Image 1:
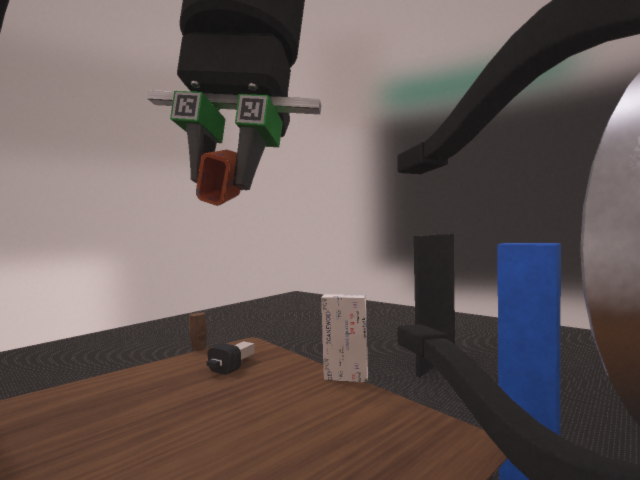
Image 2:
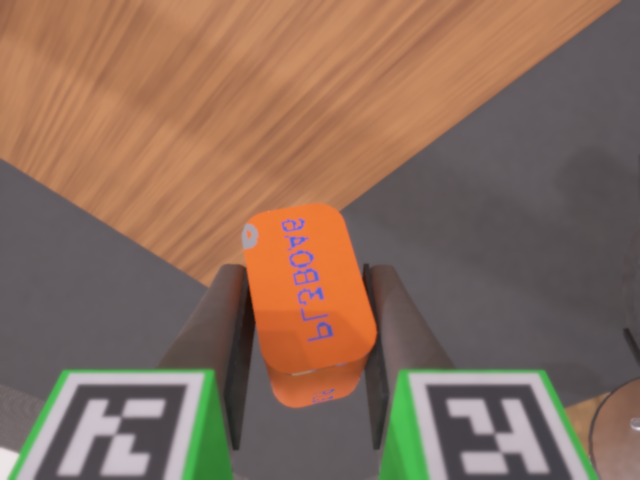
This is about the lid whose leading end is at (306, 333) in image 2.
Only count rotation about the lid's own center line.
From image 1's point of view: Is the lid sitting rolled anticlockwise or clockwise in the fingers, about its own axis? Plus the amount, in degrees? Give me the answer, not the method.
13 deg clockwise
